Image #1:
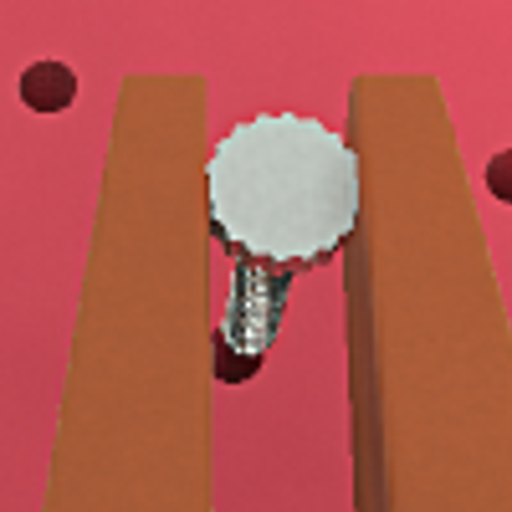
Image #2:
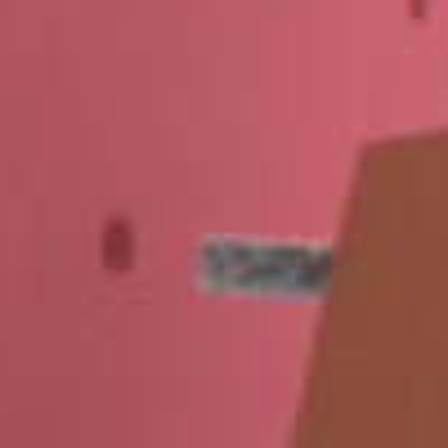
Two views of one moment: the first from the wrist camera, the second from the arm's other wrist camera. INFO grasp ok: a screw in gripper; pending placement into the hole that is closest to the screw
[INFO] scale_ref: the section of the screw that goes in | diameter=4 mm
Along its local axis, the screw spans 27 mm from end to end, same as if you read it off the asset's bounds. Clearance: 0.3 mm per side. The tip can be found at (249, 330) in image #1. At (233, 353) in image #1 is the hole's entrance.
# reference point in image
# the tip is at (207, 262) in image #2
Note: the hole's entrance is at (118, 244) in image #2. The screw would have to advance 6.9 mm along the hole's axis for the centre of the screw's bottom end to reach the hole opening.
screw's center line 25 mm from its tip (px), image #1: (281, 198)
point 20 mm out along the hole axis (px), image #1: (240, 261)
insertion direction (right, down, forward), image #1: [0.00, 0.39, 0.92]
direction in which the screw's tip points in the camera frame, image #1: [-0.05, 0.39, 0.92]
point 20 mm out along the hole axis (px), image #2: (377, 257)
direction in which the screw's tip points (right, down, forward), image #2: [-0.94, -0.06, 0.35]
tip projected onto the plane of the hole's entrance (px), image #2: (122, 257)
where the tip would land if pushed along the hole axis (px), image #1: (246, 359)

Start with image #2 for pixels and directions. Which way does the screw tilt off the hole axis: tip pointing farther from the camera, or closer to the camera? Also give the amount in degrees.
closer, 2°

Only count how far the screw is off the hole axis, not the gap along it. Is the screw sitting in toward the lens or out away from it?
out

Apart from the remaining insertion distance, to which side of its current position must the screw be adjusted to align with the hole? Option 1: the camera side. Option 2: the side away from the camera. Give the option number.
1

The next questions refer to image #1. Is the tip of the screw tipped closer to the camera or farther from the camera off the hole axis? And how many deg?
closer, 1°

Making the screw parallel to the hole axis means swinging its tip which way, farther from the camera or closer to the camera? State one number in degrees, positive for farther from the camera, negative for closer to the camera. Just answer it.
1
